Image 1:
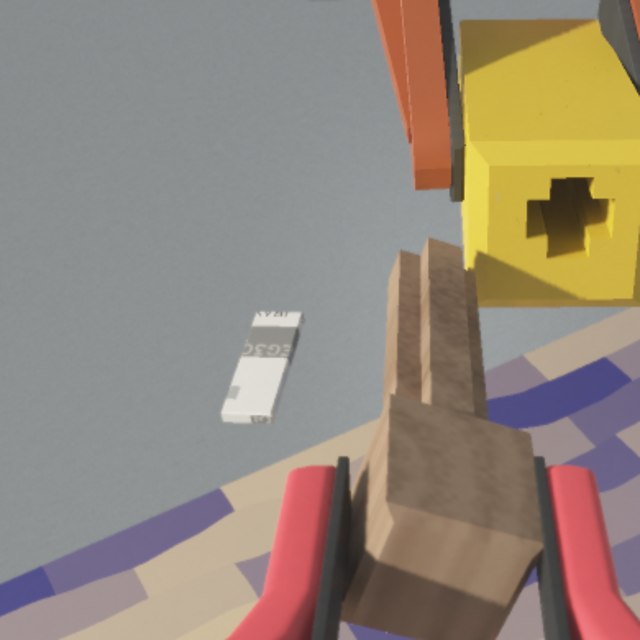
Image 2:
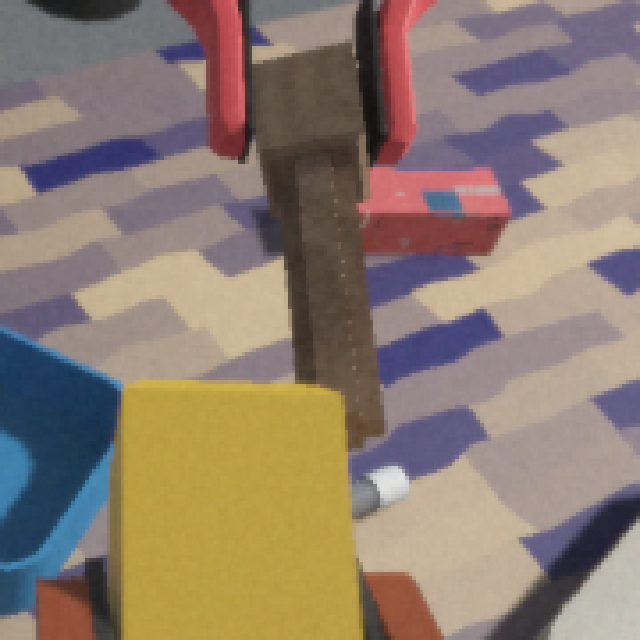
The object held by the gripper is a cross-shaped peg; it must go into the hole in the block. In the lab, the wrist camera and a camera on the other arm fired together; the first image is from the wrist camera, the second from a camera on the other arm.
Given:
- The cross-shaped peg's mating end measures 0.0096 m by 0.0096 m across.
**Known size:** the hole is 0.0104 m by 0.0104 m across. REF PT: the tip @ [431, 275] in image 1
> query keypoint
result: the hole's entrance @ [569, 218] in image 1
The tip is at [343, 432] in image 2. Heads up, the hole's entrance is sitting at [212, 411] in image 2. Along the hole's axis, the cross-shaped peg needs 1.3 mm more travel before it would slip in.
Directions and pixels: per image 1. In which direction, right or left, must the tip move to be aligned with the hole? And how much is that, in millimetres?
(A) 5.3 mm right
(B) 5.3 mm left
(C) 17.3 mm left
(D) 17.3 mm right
D

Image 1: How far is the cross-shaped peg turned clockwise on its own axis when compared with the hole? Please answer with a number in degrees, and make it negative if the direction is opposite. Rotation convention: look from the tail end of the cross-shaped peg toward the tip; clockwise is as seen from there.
20

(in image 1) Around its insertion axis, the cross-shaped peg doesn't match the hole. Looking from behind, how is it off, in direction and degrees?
Clockwise by 20°

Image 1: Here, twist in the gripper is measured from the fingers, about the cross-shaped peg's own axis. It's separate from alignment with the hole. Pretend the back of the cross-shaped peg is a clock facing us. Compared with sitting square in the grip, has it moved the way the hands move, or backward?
It has moved the way the hands move, 20°.

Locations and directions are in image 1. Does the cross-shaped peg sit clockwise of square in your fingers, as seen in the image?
Yes

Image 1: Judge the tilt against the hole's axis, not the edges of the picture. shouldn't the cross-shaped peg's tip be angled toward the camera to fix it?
no

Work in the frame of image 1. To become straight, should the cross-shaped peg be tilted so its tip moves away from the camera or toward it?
It should be tilted so its tip moves away from the camera.

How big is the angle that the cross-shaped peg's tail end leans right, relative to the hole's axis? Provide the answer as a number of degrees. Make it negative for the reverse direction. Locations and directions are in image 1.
0

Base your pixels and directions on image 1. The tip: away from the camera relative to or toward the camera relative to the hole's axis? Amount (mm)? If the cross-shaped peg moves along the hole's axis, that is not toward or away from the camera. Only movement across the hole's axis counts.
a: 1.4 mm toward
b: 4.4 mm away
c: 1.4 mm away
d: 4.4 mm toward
b

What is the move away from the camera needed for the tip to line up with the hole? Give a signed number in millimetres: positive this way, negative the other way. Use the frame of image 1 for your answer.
-4.4
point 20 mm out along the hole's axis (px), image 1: [590, 292]
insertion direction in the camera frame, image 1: [0.02, -0.51, 0.86]
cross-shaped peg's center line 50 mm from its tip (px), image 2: [308, 109]
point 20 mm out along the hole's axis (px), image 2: [207, 260]
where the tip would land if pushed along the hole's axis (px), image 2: [344, 443]
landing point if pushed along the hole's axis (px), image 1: [431, 271]
